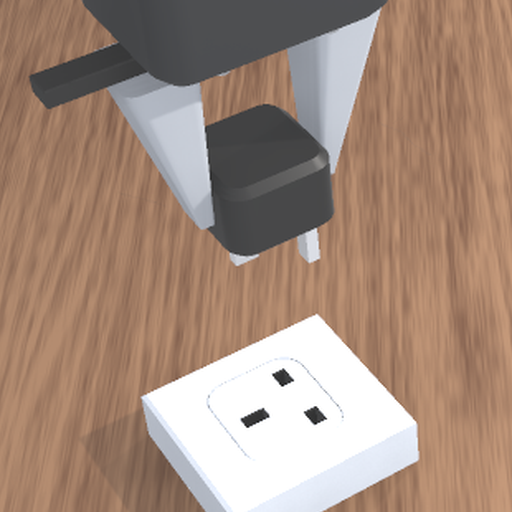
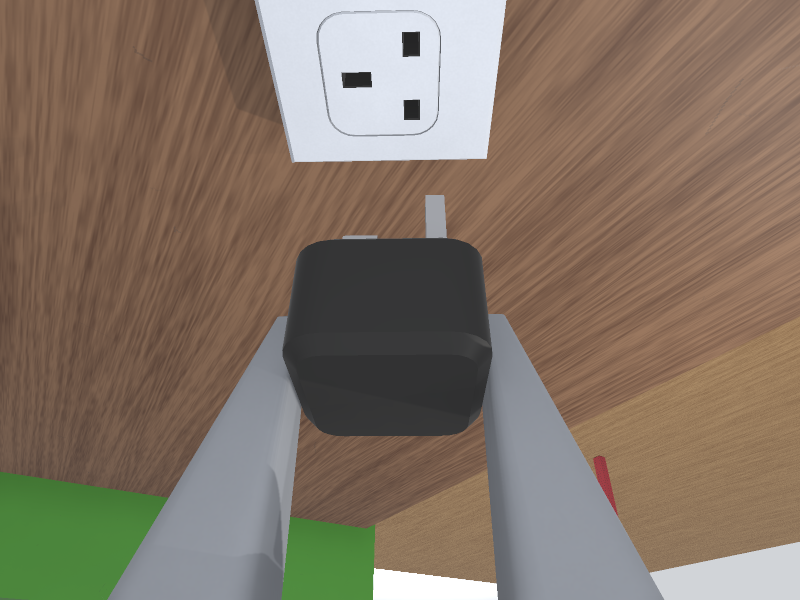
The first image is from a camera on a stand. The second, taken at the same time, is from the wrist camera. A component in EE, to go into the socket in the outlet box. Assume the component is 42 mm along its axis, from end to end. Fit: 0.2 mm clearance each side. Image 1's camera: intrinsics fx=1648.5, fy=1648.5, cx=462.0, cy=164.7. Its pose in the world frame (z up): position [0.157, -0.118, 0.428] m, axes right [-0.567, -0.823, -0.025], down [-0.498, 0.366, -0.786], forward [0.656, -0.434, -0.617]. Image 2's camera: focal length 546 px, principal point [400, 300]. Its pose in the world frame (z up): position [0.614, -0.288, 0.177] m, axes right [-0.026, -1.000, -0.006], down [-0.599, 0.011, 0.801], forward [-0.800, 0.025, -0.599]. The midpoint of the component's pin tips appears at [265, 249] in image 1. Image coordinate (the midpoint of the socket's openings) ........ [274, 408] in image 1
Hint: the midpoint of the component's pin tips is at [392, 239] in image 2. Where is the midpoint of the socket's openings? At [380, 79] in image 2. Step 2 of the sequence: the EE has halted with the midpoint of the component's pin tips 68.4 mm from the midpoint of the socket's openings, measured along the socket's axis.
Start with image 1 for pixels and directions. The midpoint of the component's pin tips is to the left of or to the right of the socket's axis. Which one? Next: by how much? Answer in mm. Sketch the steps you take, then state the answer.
Leading end at [265, 249], socket at [274, 408]
Gap along the axis ≈ 68.4 mm
Pushed straight in, it lands at [285, 401]
Its miss has a component of 11.8 px to the right
Scale that way ≈ 2.97 px/mm
Offset = 11.8 / 2.97 = 4.0 mm
Final answer: Right, 4.0 mm
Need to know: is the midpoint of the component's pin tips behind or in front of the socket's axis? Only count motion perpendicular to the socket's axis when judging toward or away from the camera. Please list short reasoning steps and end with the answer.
Image 1: leading end at [265, 249], socket at [274, 408]
Image 2: leading end at [392, 239], socket at [380, 79]
Let g be the gap along the axis, d the offset away from image 1's camera, and s the offset to the right in image 1
s ≈ 4.0 mm
In image 1 it looks 49.3 mm out along the axis: 0.7 g + 0.72 d = 49.3
In image 2 it looks 34.6 mm out along the axis: 0.52 g - 0.81 d + 0.27 s = 34.6
Solving: g = 68.1 mm, d = 2.3 mm
Final answer: Behind
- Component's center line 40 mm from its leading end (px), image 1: [252, 149]
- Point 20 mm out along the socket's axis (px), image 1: [268, 366]
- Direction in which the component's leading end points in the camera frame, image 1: [0.02, 0.79, 0.62]
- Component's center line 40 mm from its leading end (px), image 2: [389, 393]
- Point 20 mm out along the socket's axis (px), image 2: [379, 118]
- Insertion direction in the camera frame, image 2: [0.01, -0.80, 0.60]
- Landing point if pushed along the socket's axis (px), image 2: [395, 77]
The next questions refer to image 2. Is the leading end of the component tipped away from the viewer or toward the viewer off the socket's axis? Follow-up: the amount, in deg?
0°
